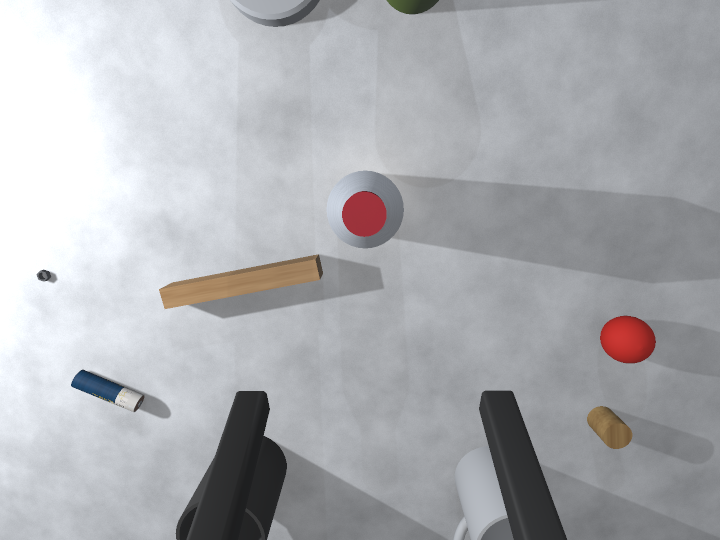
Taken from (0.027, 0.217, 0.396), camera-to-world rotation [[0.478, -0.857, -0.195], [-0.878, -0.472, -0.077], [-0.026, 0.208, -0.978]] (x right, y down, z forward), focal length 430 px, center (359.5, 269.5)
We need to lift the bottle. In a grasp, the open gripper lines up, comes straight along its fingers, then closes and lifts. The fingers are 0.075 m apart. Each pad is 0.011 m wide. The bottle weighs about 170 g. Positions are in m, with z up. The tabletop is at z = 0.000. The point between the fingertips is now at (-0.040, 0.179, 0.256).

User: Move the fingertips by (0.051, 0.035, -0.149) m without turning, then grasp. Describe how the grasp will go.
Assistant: It's held firmly, and lifts cleanly.

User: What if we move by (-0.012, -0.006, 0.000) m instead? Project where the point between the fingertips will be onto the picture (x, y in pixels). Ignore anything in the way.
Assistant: (371, 433)

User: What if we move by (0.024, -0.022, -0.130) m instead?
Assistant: (420, 284)
